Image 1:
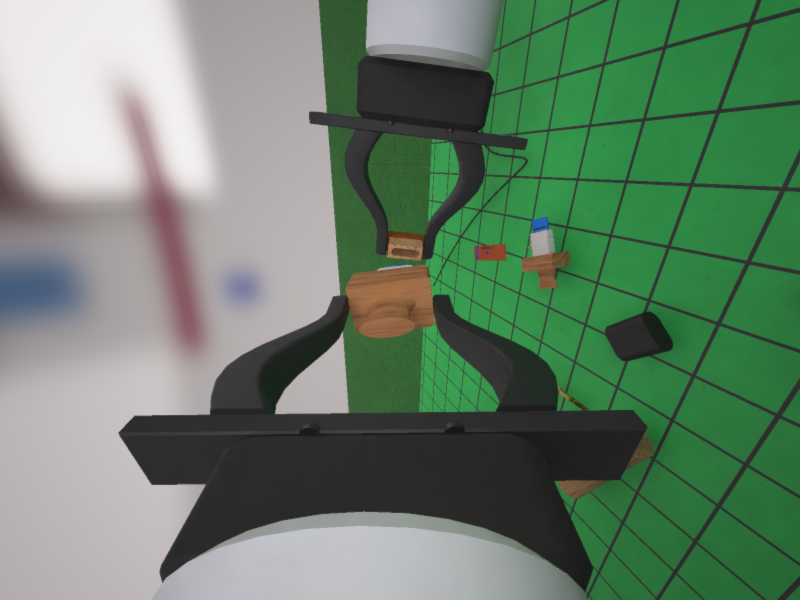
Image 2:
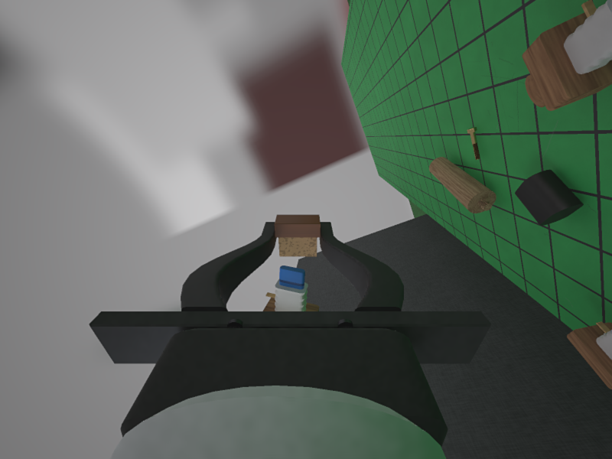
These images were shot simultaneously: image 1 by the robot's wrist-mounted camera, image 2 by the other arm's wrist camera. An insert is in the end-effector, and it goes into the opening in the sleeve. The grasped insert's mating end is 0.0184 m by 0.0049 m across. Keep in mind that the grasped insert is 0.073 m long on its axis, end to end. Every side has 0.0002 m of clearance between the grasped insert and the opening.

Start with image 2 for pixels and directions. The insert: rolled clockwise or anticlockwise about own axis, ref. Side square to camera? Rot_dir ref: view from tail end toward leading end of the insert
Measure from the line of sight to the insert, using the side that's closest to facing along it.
Anticlockwise
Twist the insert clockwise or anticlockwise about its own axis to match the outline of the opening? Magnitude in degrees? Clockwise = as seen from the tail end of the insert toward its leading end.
Clockwise, 15°
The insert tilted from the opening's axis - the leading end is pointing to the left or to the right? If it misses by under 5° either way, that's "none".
none
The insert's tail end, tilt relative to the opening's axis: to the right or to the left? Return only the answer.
Left
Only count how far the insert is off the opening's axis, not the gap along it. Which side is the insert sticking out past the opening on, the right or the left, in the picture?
left
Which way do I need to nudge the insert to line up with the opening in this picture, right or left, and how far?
Right, 4 mm
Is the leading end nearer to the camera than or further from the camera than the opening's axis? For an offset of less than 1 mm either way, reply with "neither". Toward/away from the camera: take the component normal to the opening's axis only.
Further
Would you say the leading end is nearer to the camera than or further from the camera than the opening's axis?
Further
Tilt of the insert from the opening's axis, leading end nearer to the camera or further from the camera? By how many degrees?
Further, 4°
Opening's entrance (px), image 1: [405, 252]
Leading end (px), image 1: [397, 268]
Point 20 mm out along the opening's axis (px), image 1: [405, 265]
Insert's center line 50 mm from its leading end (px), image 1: [391, 303]
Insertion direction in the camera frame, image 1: [0.00, -0.51, 0.86]
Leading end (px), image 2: [292, 268]
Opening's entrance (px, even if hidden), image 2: [298, 252]
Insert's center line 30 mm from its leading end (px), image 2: [290, 303]
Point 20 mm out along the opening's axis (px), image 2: [298, 277]
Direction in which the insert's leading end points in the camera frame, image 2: [0.06, -0.91, -0.41]
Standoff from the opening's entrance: 16 mm
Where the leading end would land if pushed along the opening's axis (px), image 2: [291, 248]
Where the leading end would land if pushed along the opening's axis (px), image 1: [397, 258]
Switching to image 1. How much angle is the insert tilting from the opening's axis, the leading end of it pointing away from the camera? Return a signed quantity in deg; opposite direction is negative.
5
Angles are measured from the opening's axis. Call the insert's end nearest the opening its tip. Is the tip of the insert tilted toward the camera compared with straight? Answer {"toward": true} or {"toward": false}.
{"toward": false}
